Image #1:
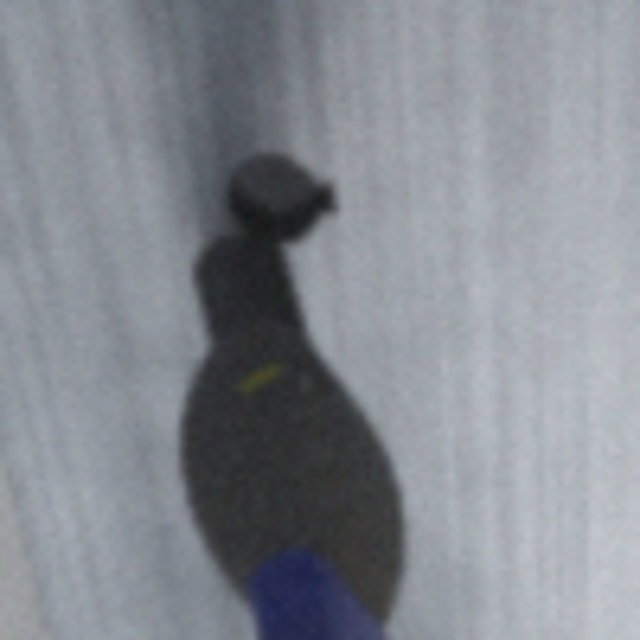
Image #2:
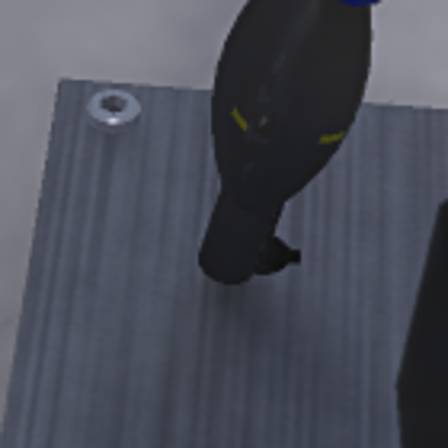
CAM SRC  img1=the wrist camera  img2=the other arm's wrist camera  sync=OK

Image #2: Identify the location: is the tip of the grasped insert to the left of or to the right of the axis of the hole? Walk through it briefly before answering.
Tip at x=225, y=265, hole at x=259, y=253
Gap along the axis ≈ 1.3 mm
Pushed straight in, it lands at x=224, y=277
Its miss has a component of 32.5 px to the left
Scale that way ≈ 11.83 px/mm
Offset = 32.5 / 11.83 = 2.7 mm
=> Left
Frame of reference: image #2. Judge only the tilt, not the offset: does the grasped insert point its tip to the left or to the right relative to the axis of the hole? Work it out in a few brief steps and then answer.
Tip at x=225, y=265
20 mm back along its center line: x=289, y=82
If it were straight, that would be at x=242, y=76
The difference has a component of 47.2 px to the right
At about 12.73 px/mm, that's 47.2 / 12.73 = 3.7 mm
Its tail end leans asin(3.7 / 20) = 11° that way, so its tip points to the left
=> Left
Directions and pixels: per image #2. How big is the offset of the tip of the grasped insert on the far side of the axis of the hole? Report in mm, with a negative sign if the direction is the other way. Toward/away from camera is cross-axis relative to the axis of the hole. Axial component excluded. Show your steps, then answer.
Image #2: tip at x=225, y=265, hole at x=259, y=253
Image #1: tip at x=233, y=273, hole at x=275, y=200
Let g be the gap along the axis, d the offset away from image #2's camera, and s the offset to the right in image #2
s ≈ -2.7 mm
In image #2 it looks -1.3 mm out along the axis: 0.75 g + 0.66 d + 0.01 s = -1.3
In image #1 it looks 4.0 mm out along the axis: 0.51 g - 0.85 d - 0.12 s = 4.0
Solving: g = 1.4 mm, d = -3.5 mm
=> -3.5
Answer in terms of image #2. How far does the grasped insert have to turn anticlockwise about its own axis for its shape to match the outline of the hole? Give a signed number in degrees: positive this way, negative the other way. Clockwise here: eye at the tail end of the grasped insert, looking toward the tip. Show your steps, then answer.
Across its tip, its midline runs from x=195, y=269 to x=255, y=261
Matched to the hole, that would run from x=192, y=258 to x=258, y=273
So it's rolled about 28° anticlockwise
=> -28
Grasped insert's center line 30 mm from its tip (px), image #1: x=324, y=605
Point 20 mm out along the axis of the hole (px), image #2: x=278, y=66
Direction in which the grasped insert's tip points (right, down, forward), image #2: [-0.20, 0.72, 0.66]
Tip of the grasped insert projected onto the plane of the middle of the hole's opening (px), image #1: x=234, y=259
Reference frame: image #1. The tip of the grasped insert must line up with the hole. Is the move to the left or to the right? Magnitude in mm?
Right, 2.2 mm
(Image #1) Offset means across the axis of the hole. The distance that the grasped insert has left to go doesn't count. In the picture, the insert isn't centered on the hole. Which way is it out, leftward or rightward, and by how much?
Leftward, 2.2 mm
